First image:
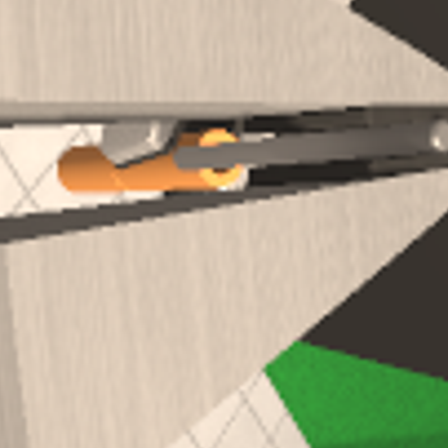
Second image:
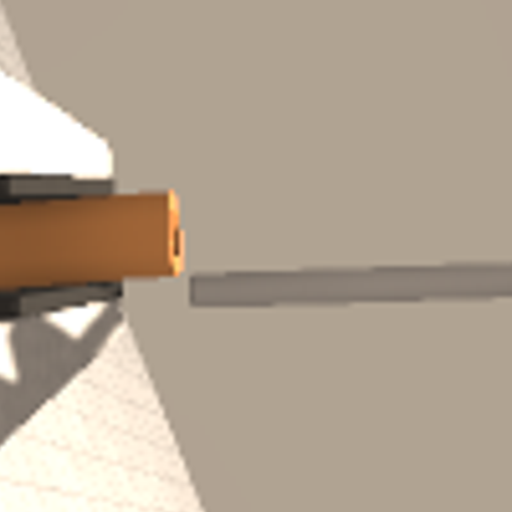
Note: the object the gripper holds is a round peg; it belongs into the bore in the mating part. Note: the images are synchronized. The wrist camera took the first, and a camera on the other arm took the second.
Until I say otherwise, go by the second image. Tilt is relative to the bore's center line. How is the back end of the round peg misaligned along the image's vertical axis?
Tilted down
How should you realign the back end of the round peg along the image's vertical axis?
Tilt it up
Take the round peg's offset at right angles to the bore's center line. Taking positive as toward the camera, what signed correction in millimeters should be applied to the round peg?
+4 mm
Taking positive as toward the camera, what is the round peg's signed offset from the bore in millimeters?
-4 mm
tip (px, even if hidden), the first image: (182,159)
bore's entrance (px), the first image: (219,158)
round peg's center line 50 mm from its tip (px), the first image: (368,142)
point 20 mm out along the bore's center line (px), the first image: (290,153)
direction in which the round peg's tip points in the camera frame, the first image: [-0.69, 0.07, 0.72]
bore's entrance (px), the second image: (175,233)
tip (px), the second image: (190,291)
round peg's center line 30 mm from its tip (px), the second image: (446,282)
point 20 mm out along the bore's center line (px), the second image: (349,219)
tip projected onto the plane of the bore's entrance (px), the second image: (184,291)
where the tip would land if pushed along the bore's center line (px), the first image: (180,159)
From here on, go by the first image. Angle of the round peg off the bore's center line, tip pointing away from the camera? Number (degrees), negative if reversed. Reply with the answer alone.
+2.7
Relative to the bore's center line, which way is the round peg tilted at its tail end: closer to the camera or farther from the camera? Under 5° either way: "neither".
neither
